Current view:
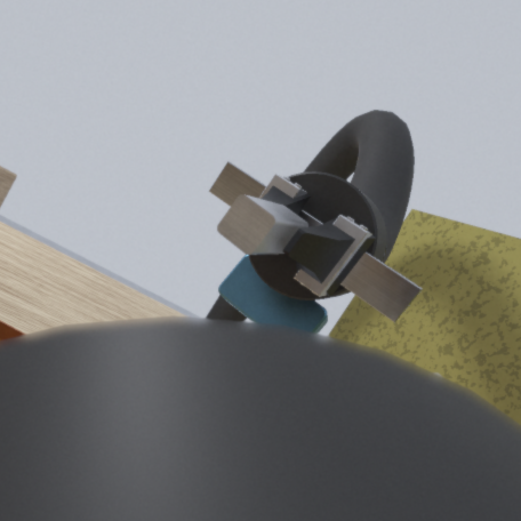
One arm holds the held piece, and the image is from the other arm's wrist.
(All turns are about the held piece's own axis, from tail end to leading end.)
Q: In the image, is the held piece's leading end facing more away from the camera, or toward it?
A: toward
